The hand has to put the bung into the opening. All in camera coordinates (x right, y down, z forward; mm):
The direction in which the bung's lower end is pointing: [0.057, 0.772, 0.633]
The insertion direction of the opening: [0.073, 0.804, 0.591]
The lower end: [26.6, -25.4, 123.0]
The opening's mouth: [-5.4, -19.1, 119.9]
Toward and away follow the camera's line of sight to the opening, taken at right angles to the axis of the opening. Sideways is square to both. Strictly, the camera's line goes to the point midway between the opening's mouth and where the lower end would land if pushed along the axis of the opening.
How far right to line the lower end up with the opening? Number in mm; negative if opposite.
-31.7

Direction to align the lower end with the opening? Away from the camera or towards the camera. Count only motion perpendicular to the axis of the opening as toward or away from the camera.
towards

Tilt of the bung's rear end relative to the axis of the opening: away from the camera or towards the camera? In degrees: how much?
3° towards

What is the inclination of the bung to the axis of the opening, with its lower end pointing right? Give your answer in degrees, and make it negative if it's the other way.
-1
